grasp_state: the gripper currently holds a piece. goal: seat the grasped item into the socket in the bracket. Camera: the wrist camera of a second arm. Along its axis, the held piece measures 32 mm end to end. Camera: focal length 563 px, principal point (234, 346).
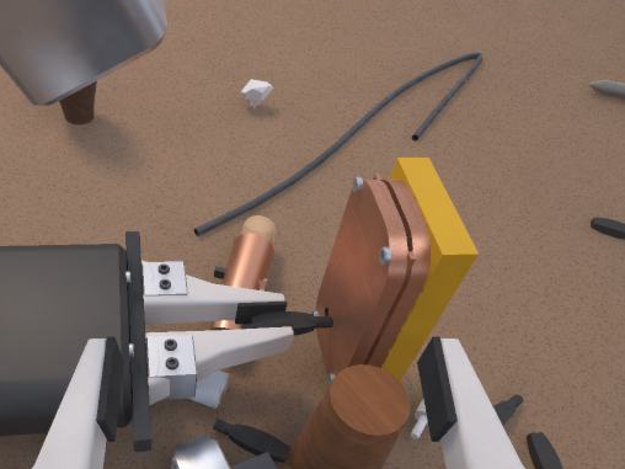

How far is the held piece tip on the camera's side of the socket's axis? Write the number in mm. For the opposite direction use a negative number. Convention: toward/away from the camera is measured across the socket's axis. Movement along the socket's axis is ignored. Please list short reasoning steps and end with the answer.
Tip at (331, 321), socket at (326, 313)
Gap along the axis ≈ 0.2 mm
Pushed straight in, it lands at (332, 321)
Its miss has a component of 5.0 px toward the camera
Scale that way ≈ 0.77 px/mm
Offset = 5.0 / 0.77 = 6.5 mm
=> 6.5
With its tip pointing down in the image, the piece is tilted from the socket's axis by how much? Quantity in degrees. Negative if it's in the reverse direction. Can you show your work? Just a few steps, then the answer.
Tip at (331, 321)
10 mm back along its center line: (307, 322)
If it were straight, that would be at (307, 322)
The difference has a component of 0.1 px down in the image
At about 2.5 px/mm, that's 0.1 / 2.5 = 0.0 mm
Its back end leans asin(0.0 / 10) = 0° that way
=> 0
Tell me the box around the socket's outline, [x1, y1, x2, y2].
[324, 306, 328, 319]
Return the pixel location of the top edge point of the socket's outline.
(326, 306)
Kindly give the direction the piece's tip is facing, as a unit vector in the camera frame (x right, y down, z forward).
[0.99, -0.05, 0.11]
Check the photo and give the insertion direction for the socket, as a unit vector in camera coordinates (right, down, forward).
[0.99, -0.05, 0.15]
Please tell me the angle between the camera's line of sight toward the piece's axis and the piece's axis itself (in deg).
74°
